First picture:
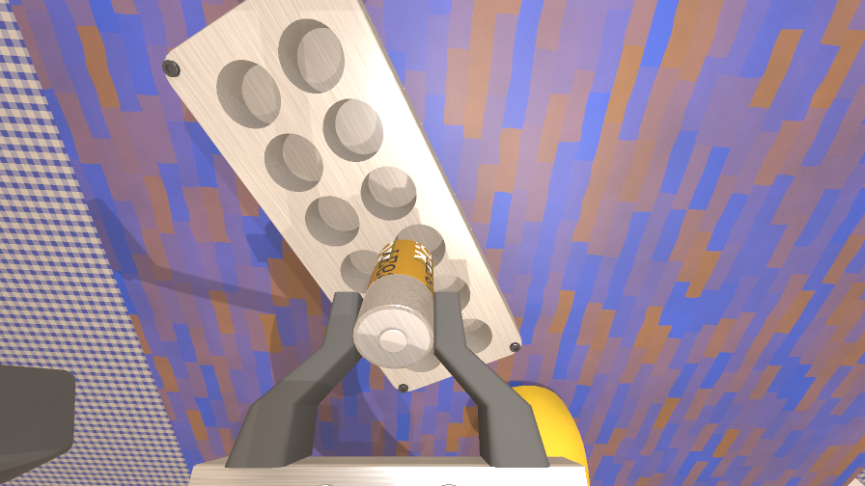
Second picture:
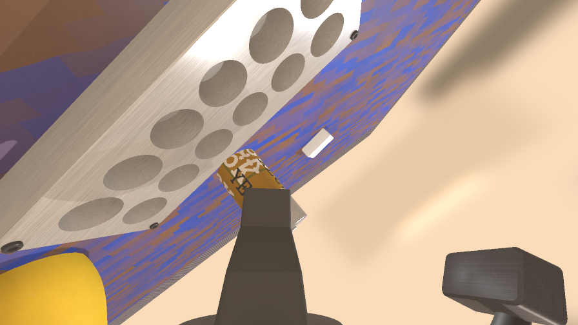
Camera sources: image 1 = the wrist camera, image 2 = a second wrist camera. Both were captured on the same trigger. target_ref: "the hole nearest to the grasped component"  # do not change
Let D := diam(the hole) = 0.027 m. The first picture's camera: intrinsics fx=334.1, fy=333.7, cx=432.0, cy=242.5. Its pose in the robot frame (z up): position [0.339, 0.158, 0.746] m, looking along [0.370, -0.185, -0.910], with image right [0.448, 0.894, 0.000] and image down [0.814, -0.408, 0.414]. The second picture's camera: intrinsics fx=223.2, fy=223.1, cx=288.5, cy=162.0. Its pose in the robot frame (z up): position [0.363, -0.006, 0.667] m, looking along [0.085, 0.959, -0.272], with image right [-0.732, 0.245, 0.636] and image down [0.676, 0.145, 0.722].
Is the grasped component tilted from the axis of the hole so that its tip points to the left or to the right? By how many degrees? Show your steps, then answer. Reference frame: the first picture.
Tip at (405, 265)
50 mm back along its center line: (393, 339)
If it were straight, that would be at (393, 339)
The difference has a component of 0.0 px to the right
At about 3.14 px/mm, that's 0.0 / 3.14 = 0.0 mm
Its tail end leans asin(0.0 / 50) = 0° that way
So: 0 degrees
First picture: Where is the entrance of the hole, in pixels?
(419, 248)
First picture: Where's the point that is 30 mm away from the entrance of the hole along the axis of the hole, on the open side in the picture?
(416, 278)
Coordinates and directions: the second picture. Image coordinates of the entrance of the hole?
(214, 144)
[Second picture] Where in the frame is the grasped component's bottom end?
(235, 163)
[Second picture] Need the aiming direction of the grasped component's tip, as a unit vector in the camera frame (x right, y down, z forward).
[-0.64, -0.72, 0.27]
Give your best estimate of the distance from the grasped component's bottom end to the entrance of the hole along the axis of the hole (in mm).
21.8 mm
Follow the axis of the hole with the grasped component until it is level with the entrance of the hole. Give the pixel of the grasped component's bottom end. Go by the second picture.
(215, 138)
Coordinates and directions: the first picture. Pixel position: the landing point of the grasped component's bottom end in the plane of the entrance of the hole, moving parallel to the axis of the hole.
(408, 245)
